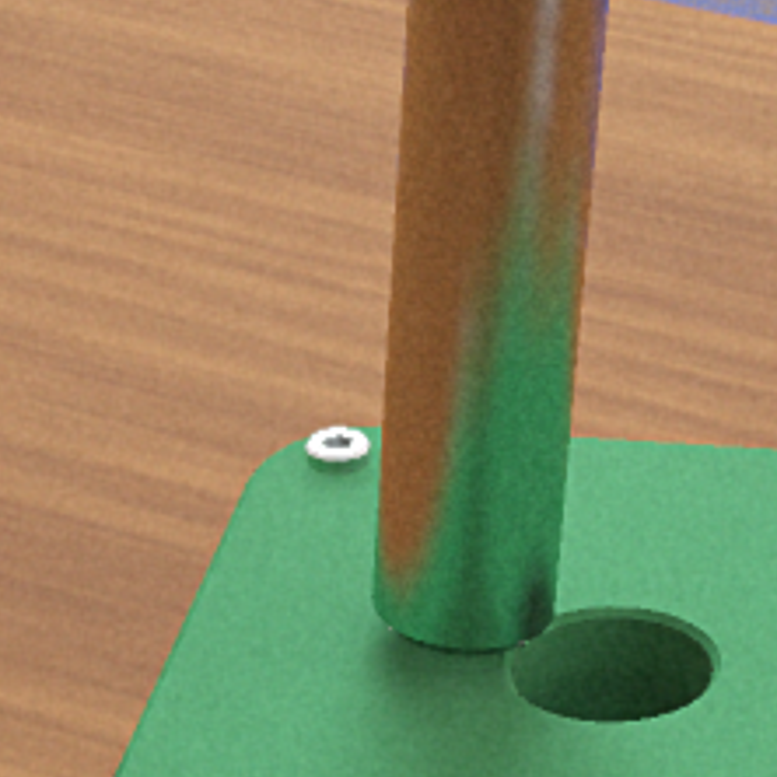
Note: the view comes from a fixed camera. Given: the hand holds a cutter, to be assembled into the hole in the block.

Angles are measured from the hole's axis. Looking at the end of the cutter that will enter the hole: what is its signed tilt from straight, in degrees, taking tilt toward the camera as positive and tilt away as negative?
3°
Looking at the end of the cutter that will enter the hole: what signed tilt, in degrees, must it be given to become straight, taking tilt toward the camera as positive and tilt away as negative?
-3°
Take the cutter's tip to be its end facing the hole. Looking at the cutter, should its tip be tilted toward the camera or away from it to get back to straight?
away
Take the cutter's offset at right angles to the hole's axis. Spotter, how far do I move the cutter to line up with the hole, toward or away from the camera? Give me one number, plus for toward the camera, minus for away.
+4 mm
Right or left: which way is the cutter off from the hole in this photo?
It's off to the left.
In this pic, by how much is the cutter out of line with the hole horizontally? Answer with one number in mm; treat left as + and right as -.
+9 mm
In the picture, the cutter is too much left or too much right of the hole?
Too much left
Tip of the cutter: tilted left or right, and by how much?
Left by 6°
